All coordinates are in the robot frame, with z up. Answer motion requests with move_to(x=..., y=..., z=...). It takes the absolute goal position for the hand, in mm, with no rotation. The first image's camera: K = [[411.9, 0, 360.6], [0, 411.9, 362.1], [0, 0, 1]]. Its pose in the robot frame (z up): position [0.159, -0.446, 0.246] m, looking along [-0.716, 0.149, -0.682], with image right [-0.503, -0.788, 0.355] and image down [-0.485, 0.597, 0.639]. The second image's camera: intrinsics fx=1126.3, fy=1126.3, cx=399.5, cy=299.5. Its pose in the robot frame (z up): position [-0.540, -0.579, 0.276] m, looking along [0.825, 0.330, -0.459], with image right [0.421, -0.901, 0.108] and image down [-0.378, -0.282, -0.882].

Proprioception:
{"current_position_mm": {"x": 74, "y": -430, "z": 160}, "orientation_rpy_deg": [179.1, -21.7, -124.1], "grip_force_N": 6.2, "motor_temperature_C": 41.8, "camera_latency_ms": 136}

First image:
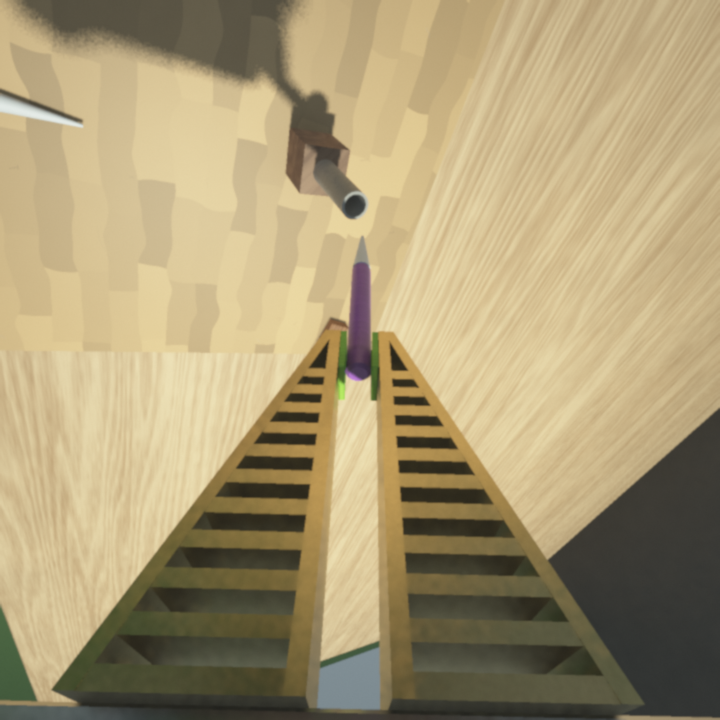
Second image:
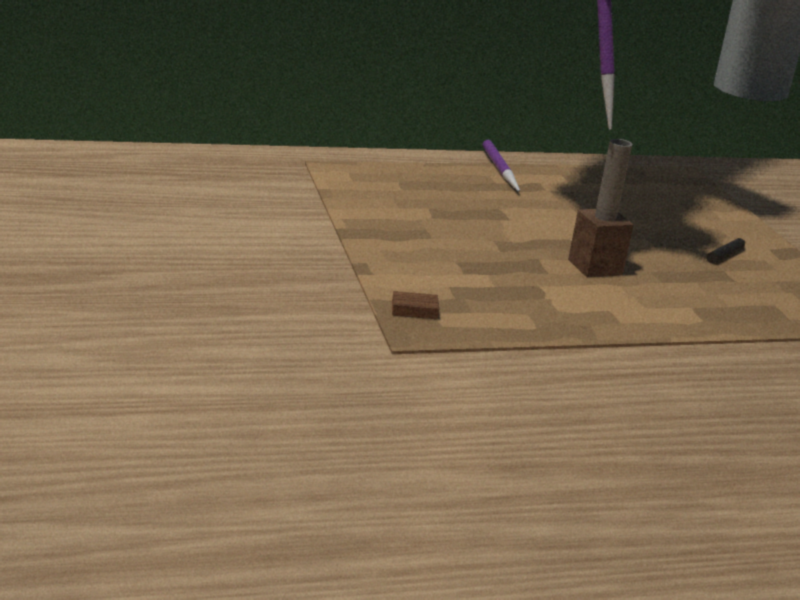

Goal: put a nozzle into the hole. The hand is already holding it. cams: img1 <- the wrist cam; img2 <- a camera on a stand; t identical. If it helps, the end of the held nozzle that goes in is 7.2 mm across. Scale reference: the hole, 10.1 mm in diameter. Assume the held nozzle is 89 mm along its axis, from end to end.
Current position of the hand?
{"x": 74, "y": -430, "z": 160}

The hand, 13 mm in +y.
move_to(x=74, y=-417, z=160)
